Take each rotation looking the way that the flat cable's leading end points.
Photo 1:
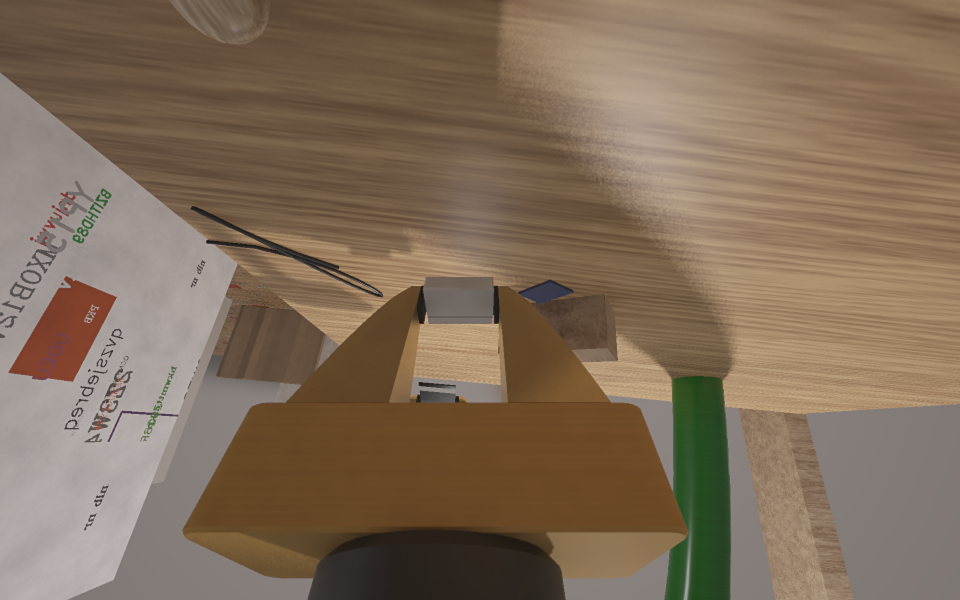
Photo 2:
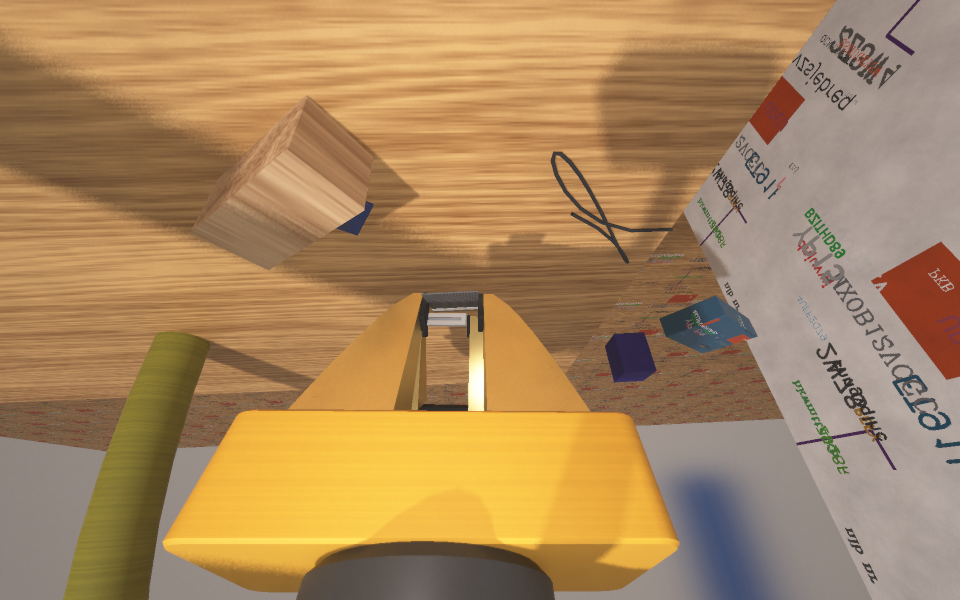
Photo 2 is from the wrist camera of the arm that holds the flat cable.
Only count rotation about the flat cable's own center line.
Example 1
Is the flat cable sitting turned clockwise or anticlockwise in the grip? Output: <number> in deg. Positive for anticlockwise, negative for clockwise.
3.4
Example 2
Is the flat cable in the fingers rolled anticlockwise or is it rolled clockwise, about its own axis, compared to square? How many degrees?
Anticlockwise, 3.4 degrees
